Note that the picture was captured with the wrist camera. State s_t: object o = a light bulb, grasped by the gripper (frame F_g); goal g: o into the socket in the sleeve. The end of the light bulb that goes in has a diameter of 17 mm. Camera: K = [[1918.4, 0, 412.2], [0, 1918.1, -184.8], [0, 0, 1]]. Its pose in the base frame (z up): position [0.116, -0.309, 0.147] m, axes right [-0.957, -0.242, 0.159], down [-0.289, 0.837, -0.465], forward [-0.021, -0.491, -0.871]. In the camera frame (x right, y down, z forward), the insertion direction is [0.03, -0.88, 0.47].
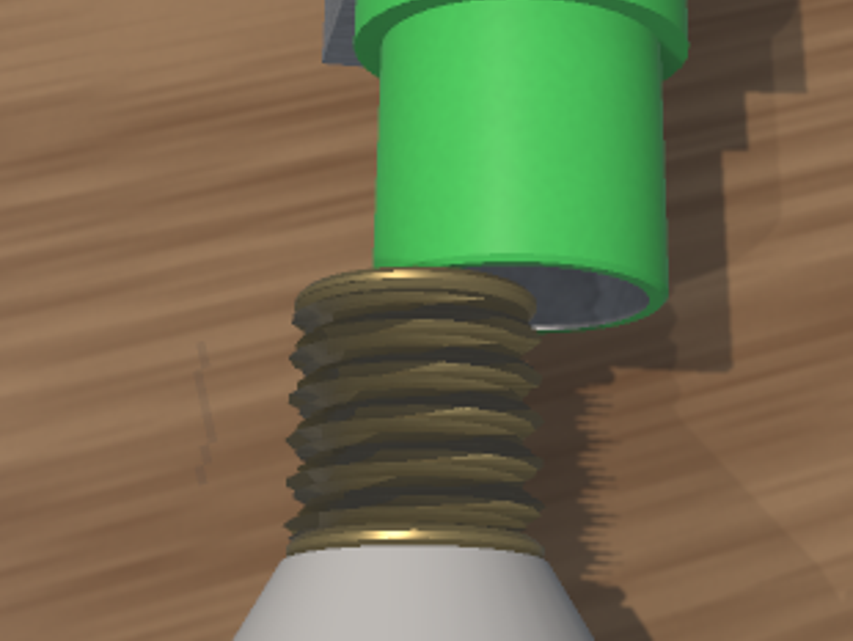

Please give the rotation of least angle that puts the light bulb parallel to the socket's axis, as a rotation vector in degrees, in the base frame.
[-1, 0, -1]
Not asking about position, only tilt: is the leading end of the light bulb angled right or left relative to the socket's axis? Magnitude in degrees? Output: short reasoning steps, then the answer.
Leading end at (415,297)
10 mm back along its center line: (415,450)
If it were straight, that would be at (411,450)
The difference has a component of 3.6 px right
At about 15.35 px/mm, that's 3.6 / 15.35 = 0.2 mm
Its tail end leans asin(0.2 / 10) = 1° that way, so its leading end points left
Answer: Left, 1°
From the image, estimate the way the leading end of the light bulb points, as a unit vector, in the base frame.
[0.24, -0.97, -0.01]
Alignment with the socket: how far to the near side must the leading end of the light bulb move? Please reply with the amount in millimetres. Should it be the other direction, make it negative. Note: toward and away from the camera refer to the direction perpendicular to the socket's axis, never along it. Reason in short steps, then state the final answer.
Leading end at (415,297), socket at (519,299)
Gap along the axis ≈ 0.3 mm
Pushed straight in, it lands at (415,292)
Its miss has a component of 5.1 px to the near side
Scale that way ≈ 3.75 px/mm
Offset = 5.1 / 3.75 = 1.4 mm
Answer: -1.4
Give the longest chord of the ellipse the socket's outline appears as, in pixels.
257 px
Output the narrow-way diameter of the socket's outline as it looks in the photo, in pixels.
65 px
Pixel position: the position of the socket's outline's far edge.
(516,330)
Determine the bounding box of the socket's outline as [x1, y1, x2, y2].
[391, 265, 648, 330]
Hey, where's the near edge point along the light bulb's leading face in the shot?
(413,266)
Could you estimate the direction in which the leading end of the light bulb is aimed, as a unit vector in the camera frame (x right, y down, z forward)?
[0.01, -0.88, 0.48]
